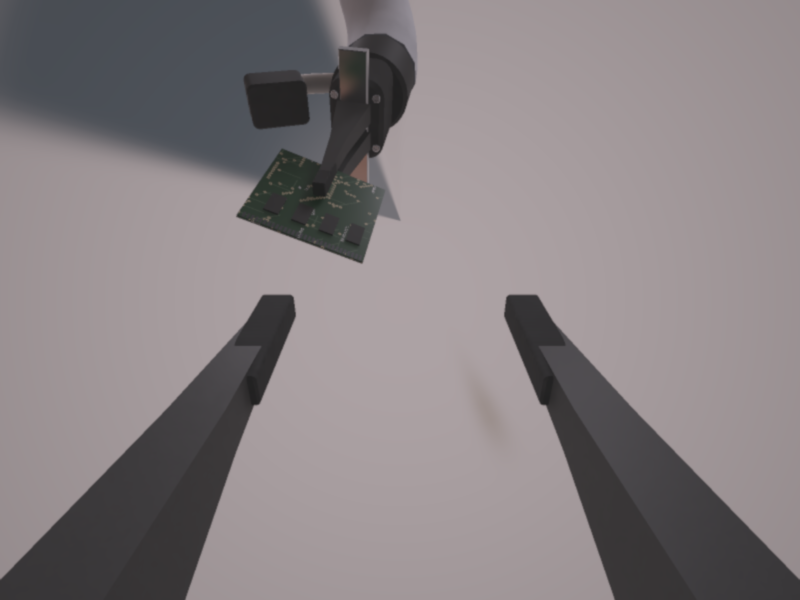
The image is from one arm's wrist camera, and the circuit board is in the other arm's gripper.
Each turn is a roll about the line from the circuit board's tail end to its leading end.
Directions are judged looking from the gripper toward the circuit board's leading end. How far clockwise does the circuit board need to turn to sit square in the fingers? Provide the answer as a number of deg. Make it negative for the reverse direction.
17
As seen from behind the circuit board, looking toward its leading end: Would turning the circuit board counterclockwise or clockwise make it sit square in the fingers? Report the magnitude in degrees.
17 deg clockwise
